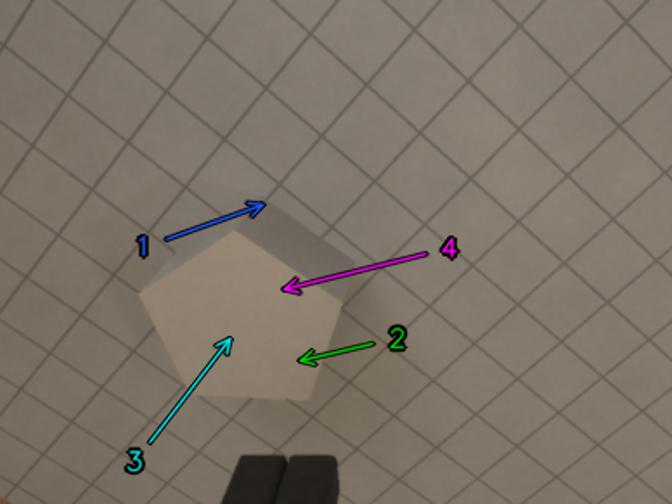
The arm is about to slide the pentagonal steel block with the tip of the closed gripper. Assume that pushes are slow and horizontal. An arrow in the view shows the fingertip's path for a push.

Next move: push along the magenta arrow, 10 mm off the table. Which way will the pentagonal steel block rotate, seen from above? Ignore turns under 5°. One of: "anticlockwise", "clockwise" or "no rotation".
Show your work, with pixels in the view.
The push goes from (426, 253) to (284, 289).
In the view, it goes mostly left.
The center of mass is at (255, 304). Projected to the push's height, it's at (260, 294).
The push's line passes through the center of mass.
Pushing left, through the center of mass, slides it with almost no turn.
Answer: no rotation
